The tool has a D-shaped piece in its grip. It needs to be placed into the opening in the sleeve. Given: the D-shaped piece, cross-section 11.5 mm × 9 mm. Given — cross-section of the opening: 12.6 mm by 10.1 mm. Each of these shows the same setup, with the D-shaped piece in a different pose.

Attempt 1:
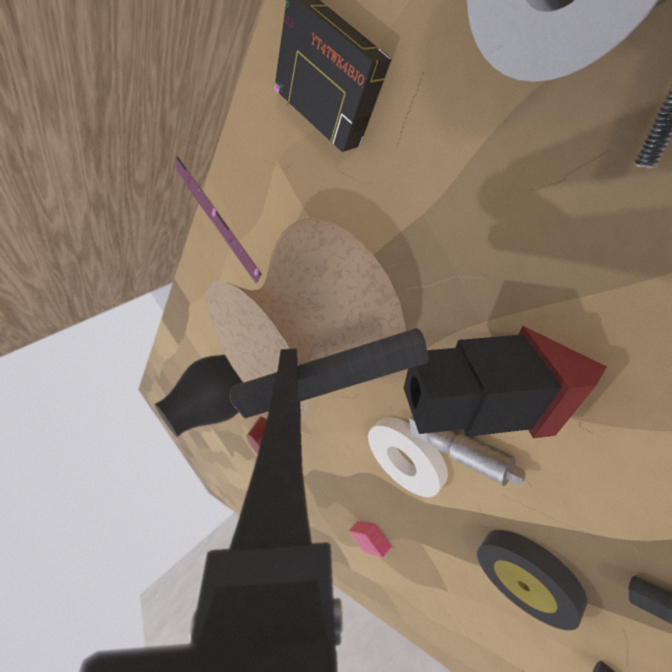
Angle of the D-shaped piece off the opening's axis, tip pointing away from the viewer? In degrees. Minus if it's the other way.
-13
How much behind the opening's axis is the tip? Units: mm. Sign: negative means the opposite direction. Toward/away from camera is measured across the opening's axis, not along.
-20.1
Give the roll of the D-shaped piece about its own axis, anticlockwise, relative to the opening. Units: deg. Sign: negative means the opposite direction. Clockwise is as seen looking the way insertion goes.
4

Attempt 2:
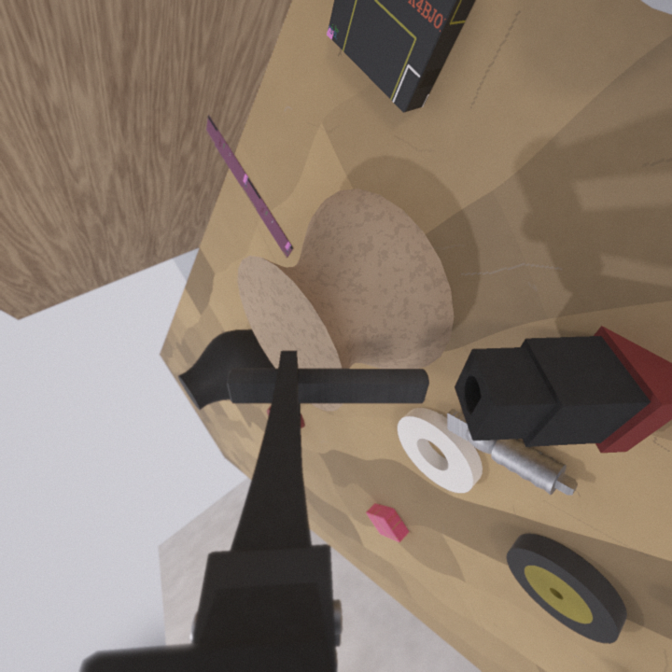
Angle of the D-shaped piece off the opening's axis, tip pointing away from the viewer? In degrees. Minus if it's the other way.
0
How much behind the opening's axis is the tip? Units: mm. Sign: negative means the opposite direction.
2.3
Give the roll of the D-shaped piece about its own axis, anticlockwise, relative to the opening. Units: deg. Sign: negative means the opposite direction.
8

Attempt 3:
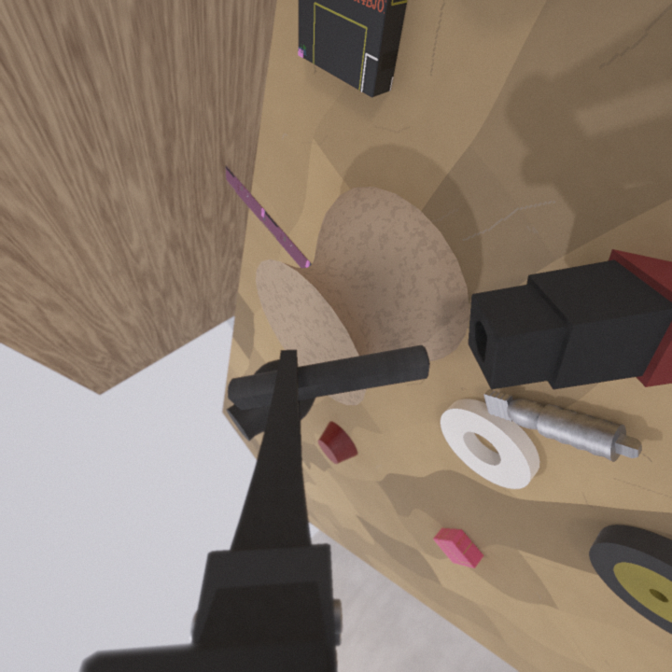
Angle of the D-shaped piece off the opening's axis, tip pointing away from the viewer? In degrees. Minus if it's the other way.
-1
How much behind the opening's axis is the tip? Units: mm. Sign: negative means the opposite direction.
0.4
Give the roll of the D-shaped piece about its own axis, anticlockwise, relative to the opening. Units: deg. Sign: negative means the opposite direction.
-18

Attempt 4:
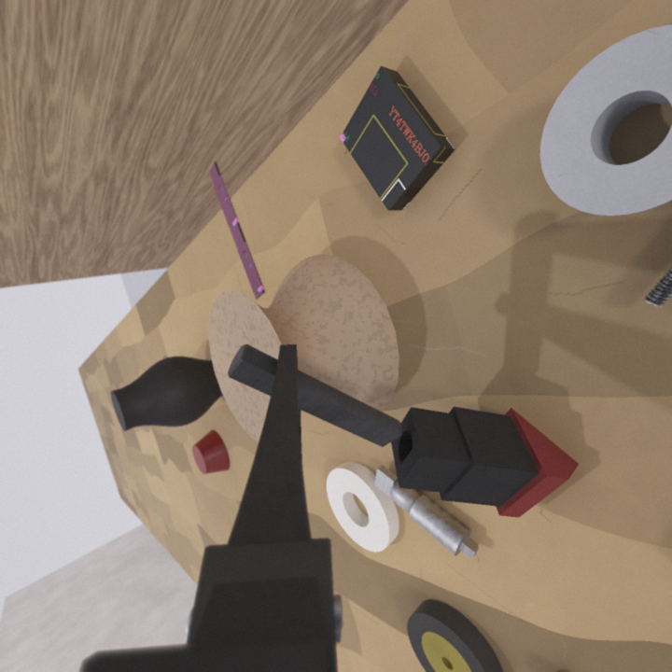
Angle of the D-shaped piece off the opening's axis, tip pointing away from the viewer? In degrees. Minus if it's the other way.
15
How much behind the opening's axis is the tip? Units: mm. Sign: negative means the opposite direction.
-3.1
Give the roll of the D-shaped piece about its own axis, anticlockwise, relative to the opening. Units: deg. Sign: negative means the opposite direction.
-4

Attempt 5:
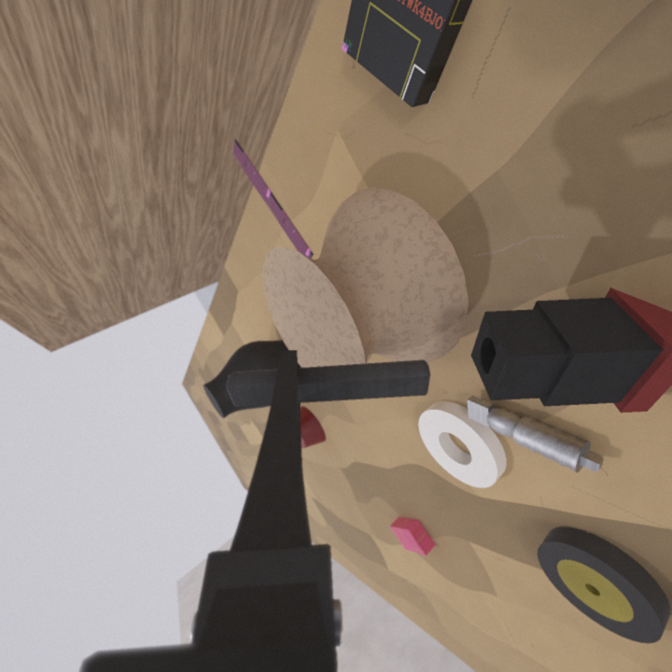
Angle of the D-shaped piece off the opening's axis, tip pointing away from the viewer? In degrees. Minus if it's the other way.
-3
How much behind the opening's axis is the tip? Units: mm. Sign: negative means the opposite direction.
-6.2
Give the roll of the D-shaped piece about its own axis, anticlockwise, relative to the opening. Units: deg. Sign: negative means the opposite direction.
0

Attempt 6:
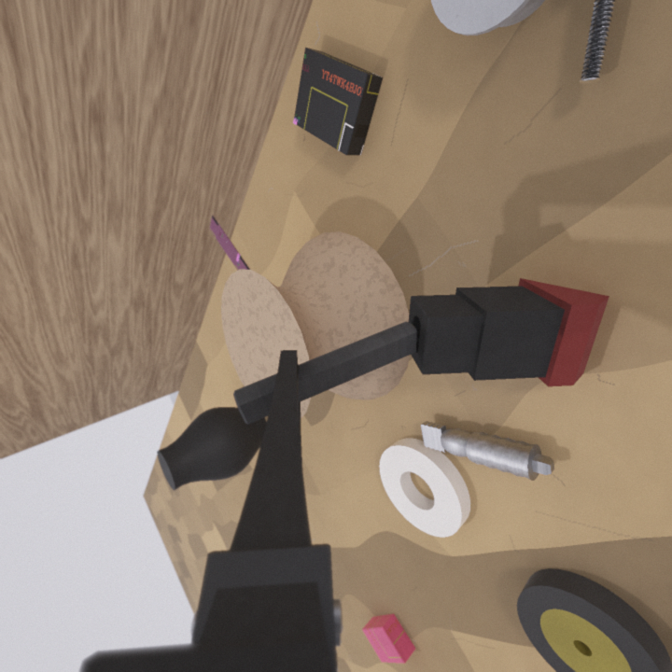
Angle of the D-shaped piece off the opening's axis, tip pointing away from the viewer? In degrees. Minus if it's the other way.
10
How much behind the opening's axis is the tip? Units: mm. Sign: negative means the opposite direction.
-1.8
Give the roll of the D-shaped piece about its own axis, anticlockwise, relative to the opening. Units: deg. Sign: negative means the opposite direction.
-15

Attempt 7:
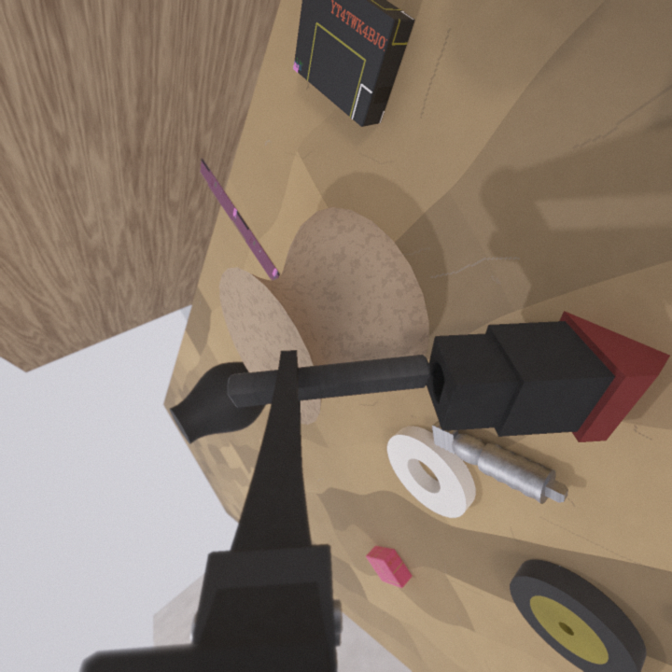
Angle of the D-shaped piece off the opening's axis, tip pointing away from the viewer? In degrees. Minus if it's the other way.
-3
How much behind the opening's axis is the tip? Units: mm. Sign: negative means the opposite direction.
1.6
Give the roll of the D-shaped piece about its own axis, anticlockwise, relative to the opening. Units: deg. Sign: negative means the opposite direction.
-16

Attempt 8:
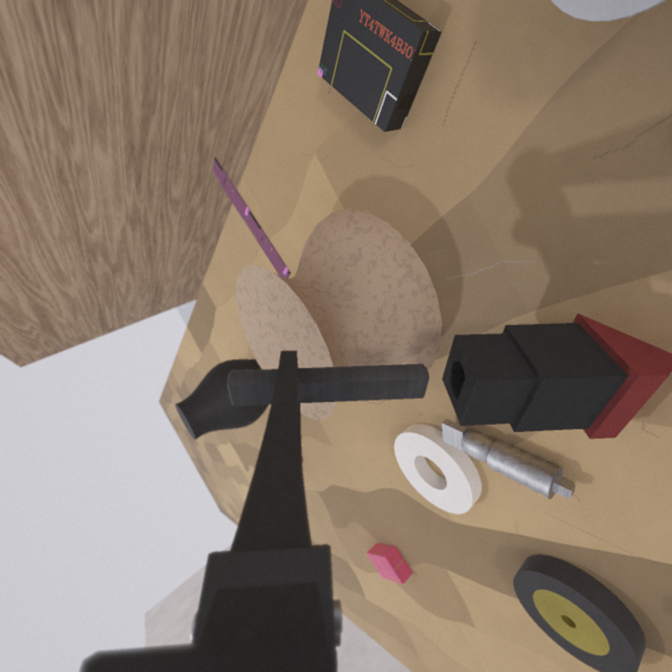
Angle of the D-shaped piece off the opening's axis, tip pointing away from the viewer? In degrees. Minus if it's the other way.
0
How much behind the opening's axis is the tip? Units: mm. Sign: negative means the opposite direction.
0.0
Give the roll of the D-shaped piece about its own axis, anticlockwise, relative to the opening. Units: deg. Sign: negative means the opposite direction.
0
